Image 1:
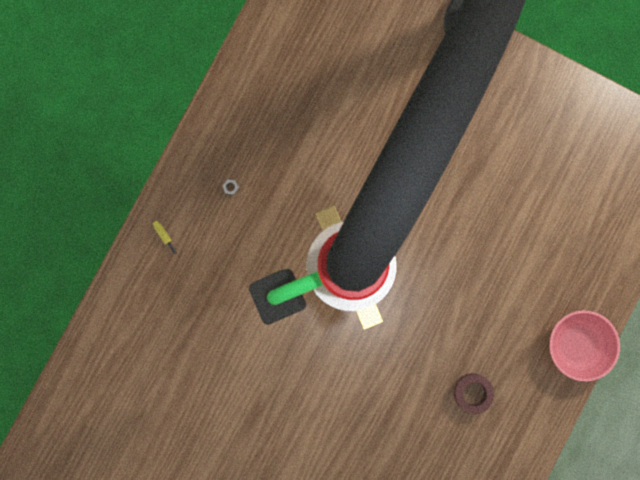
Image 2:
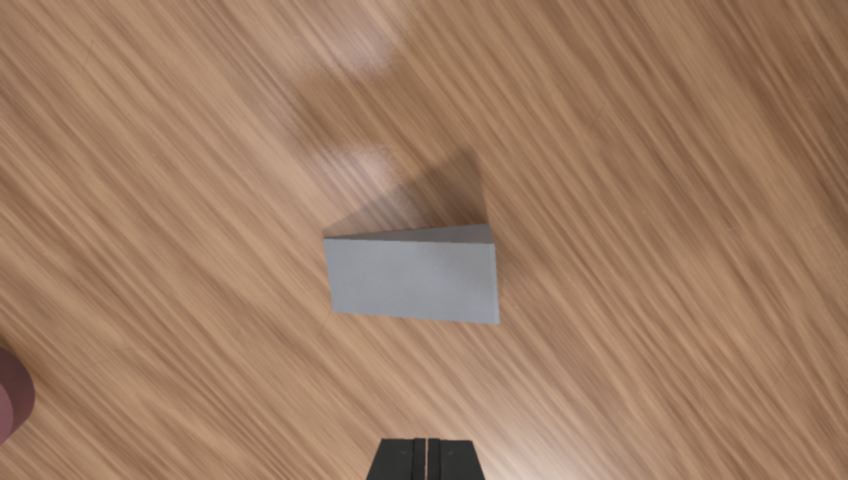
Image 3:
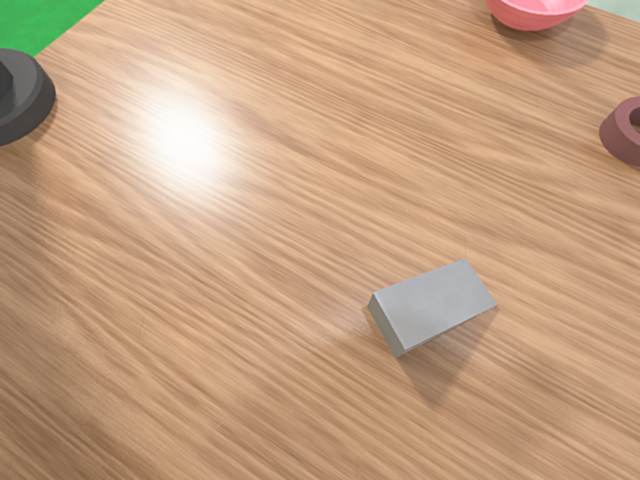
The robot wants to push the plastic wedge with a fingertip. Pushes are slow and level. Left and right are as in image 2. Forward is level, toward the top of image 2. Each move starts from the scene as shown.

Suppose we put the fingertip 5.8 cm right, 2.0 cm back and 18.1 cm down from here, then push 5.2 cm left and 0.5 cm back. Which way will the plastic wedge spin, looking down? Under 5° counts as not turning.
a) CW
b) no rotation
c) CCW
c

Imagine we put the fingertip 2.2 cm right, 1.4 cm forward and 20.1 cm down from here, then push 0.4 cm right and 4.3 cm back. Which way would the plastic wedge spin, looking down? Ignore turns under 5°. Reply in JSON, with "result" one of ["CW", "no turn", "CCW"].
{"result": "CW"}

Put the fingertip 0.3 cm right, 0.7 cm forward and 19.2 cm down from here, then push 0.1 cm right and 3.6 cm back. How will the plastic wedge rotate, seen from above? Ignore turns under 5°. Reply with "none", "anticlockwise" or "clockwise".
clockwise

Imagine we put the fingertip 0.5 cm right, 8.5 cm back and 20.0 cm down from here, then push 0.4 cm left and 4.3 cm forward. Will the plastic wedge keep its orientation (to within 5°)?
Yes

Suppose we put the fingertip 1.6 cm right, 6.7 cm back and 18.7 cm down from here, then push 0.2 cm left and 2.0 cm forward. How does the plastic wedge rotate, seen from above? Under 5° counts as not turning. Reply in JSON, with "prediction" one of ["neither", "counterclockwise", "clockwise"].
{"prediction": "counterclockwise"}

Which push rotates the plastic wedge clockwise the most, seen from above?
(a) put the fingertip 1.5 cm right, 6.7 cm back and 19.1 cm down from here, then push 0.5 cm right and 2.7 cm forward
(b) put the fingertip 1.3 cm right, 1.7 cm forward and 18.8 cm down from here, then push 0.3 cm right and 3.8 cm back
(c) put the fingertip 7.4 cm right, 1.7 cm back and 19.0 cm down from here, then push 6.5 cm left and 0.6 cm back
(b)

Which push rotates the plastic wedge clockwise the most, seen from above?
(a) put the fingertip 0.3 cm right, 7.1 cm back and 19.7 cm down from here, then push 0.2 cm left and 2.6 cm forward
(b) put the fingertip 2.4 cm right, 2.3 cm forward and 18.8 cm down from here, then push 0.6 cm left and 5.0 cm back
(b)
